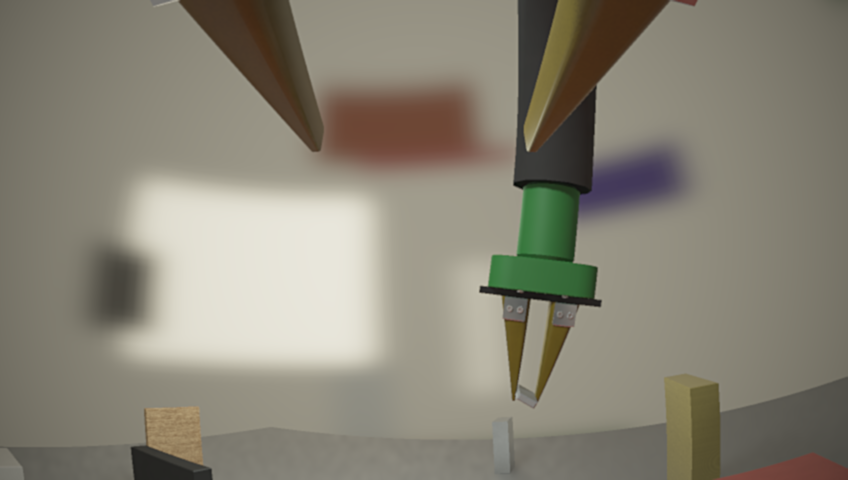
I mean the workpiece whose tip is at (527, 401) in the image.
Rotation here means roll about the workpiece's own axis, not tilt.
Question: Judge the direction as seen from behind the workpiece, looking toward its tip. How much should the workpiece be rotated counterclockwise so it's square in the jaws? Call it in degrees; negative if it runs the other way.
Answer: -23
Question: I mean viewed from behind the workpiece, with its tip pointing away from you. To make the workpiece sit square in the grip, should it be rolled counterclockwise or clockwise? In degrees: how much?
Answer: clockwise, 23 deg
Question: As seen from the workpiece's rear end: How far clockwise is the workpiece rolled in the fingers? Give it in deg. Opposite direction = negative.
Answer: -23
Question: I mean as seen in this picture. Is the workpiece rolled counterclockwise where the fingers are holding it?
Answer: no
